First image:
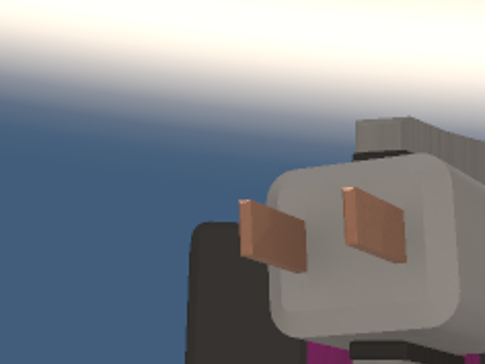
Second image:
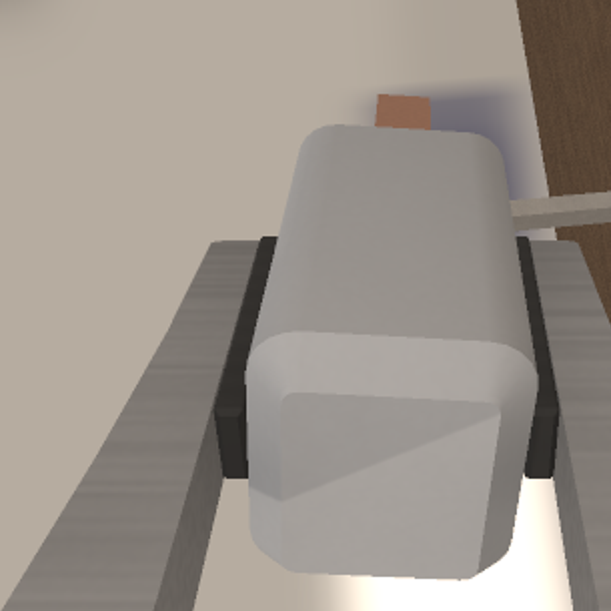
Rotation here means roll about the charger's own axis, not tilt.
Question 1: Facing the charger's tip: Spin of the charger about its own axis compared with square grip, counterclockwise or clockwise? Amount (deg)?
4 deg counterclockwise

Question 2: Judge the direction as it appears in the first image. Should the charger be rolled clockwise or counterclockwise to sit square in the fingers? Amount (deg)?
4 deg clockwise

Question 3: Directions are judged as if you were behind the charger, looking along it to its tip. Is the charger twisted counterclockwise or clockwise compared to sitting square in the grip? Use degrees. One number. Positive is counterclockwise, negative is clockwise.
-4

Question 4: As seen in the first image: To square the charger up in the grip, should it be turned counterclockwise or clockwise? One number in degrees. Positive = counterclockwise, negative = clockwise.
-4
